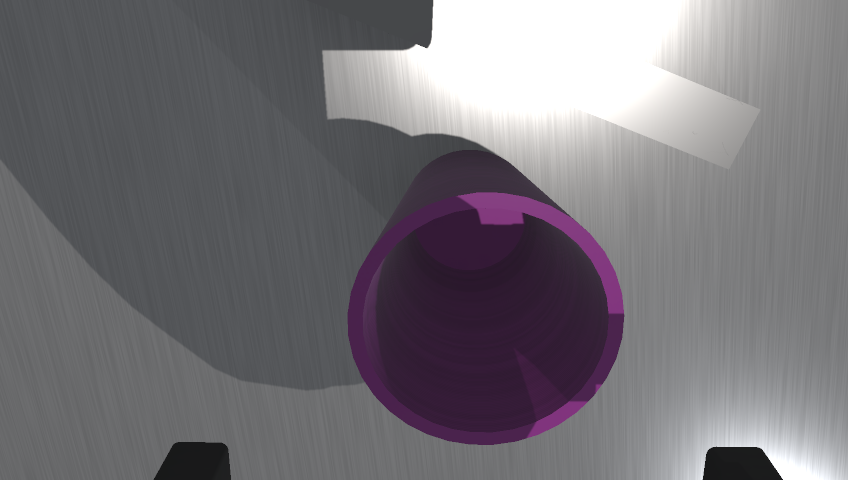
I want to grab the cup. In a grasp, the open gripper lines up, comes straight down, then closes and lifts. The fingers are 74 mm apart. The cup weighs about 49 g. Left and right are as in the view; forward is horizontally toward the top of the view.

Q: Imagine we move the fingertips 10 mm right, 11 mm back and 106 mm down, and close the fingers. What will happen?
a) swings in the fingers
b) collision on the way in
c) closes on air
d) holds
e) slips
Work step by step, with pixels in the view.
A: Open fingertips: (356, 285) and (611, 286)
Their height above the table: 41 mm
Way in: clear.
The fingers overlap it by 48 mm from their tips.
Width at the pads: 60 mm
Once gripped, the pads press on it about 10° from head-on.
Weight: about 49 g
Center of mass: (475, 257), 10 mm horizontally from the middle of where it's gripped
The pads can hold that.
Answer: d

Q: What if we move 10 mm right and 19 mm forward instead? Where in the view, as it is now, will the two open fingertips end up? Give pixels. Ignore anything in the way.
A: (284, 363) and (781, 367)

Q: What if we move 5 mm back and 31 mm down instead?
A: (271, 397) and (648, 400)

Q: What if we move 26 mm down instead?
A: (265, 386) and (656, 390)
